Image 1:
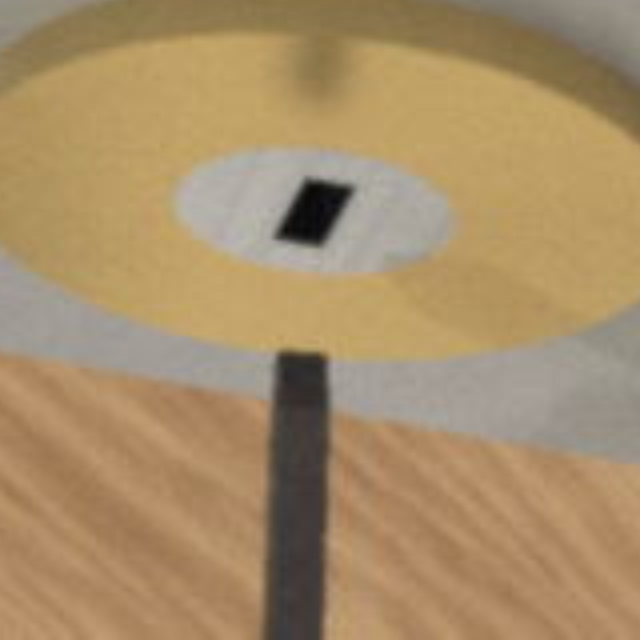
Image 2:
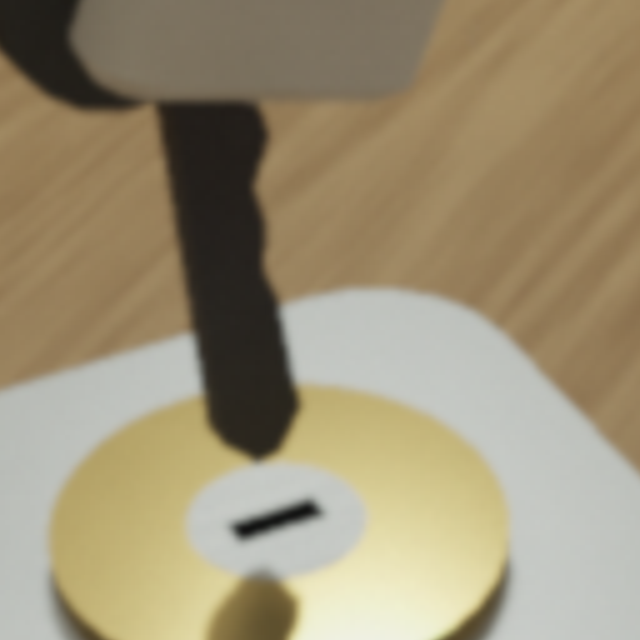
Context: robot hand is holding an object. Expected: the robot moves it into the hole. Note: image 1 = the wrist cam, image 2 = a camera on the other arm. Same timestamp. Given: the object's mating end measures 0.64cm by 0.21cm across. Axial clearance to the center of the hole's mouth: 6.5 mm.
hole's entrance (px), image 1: x=314, y=212
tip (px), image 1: x=300, y=358
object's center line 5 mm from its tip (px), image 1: x=297, y=475
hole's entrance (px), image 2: x=276, y=520
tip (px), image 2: x=261, y=450
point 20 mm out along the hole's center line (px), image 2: x=264, y=278
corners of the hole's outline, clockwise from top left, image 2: x=225, y=525, x=312, y=496, x=327, y=515, x=239, y=544
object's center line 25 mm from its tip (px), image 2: x=218, y=145
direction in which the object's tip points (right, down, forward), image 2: [0.15, 0.69, 0.70]
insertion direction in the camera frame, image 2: [0.08, 0.76, 0.65]
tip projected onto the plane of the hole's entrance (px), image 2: x=265, y=523
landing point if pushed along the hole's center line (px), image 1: x=309, y=220
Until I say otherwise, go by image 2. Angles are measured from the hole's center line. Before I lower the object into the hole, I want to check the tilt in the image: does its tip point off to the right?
Yes
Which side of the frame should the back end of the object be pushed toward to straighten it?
Right
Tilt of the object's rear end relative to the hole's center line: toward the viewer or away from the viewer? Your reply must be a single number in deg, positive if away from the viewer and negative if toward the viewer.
-5
